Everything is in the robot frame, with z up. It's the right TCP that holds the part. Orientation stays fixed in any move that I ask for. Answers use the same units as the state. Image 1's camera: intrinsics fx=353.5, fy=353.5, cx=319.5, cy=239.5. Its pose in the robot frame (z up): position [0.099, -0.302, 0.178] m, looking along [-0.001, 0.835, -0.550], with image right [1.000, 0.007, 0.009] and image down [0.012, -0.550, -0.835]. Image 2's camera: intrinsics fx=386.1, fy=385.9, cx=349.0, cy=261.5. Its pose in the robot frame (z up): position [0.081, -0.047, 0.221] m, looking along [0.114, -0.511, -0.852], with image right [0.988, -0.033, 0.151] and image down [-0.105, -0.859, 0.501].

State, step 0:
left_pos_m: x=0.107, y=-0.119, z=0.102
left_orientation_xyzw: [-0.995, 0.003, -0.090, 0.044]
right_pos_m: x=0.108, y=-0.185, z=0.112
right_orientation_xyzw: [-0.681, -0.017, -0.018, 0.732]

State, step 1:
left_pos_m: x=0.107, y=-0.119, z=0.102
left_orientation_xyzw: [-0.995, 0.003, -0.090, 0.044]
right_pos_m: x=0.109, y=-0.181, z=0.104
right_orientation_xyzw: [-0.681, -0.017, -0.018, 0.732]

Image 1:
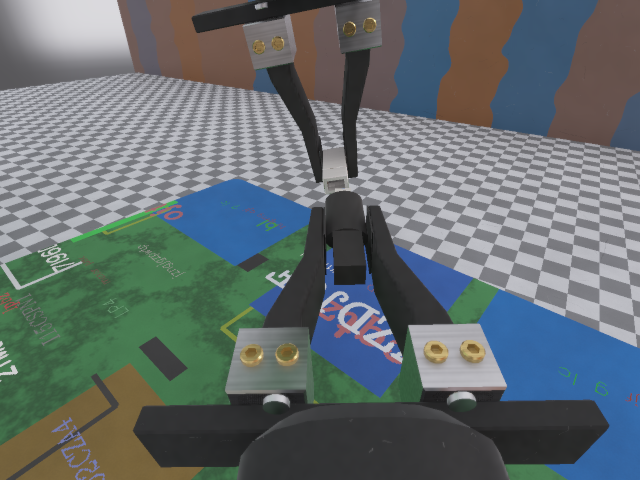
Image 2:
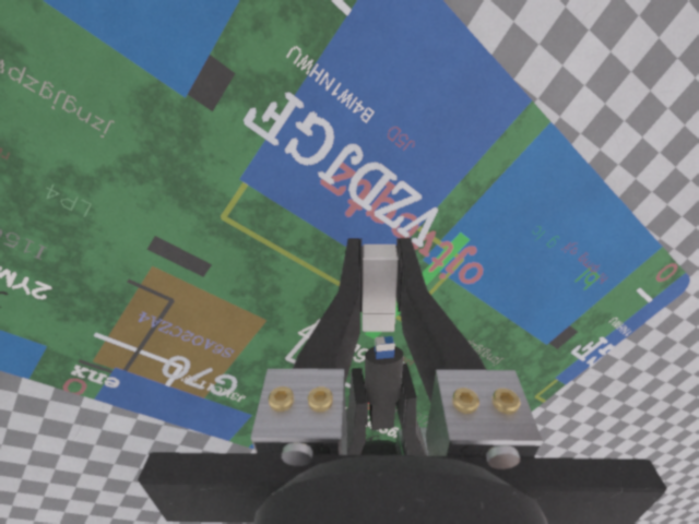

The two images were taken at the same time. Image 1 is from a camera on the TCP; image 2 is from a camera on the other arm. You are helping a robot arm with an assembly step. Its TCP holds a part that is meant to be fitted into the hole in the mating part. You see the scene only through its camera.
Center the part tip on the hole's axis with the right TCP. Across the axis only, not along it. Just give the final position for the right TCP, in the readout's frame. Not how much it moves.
x=0.106, y=-0.181, z=0.103
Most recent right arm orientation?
[-0.681, -0.017, -0.018, 0.732]
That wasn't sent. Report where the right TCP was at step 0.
x=0.108, y=-0.185, z=0.112
